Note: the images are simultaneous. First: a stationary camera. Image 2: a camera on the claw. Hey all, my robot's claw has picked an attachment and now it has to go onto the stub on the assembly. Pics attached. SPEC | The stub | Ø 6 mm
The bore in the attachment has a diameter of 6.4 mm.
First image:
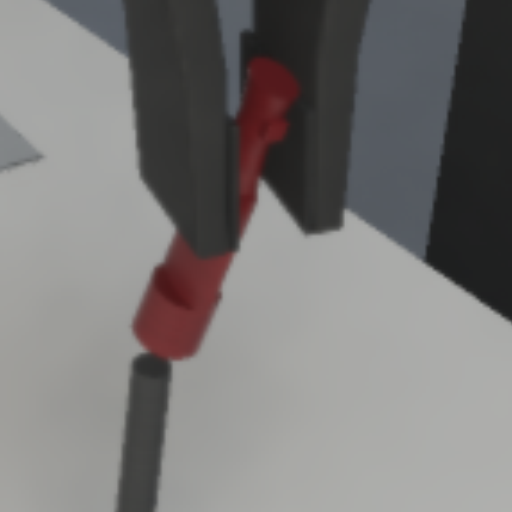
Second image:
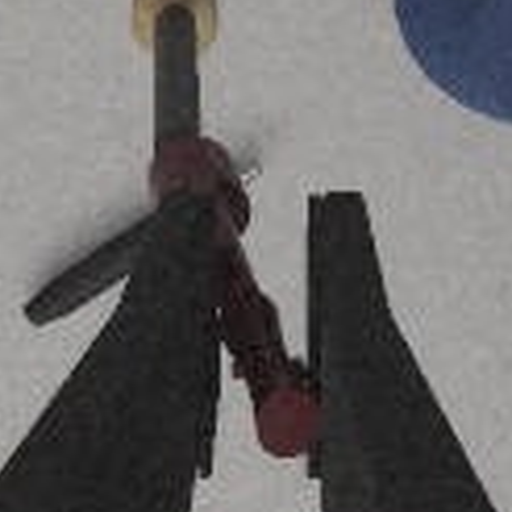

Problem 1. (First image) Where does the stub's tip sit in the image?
[152, 365]
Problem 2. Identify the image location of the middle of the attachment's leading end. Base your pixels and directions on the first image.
[165, 335]
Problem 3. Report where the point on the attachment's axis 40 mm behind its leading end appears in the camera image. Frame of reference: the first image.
[253, 126]
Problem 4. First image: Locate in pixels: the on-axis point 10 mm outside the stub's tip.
[158, 310]
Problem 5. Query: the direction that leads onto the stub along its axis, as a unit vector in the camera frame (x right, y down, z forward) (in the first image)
[-0.03, 0.85, 0.53]
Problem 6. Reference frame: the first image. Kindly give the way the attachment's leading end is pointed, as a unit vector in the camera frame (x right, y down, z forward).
[-0.24, 0.78, 0.58]
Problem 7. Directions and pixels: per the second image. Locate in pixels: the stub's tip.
[178, 149]
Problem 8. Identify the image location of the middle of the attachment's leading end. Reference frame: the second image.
[189, 172]
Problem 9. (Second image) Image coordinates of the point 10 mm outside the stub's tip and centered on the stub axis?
[178, 183]
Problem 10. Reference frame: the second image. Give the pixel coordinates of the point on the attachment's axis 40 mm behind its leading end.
[268, 373]
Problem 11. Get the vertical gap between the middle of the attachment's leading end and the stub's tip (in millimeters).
6 mm
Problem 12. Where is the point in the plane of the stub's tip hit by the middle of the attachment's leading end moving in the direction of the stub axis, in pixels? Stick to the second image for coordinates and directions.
[188, 153]
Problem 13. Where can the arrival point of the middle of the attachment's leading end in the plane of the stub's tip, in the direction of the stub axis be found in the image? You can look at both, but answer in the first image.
[162, 366]
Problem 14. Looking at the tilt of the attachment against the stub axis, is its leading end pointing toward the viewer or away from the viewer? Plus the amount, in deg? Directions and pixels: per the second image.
toward, 8 degrees
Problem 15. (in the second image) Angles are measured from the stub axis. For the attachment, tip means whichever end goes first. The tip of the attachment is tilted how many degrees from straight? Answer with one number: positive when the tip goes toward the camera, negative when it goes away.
+8°
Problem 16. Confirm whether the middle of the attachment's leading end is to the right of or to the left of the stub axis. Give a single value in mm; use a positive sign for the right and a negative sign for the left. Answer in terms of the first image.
1
